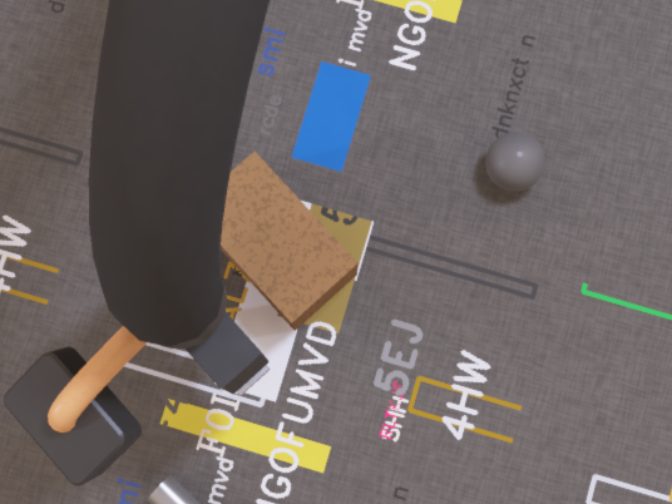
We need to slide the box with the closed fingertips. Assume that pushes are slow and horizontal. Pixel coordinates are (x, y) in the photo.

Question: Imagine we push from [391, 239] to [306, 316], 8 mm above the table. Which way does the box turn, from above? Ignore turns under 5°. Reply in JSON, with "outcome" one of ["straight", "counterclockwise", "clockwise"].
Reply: {"outcome": "clockwise"}
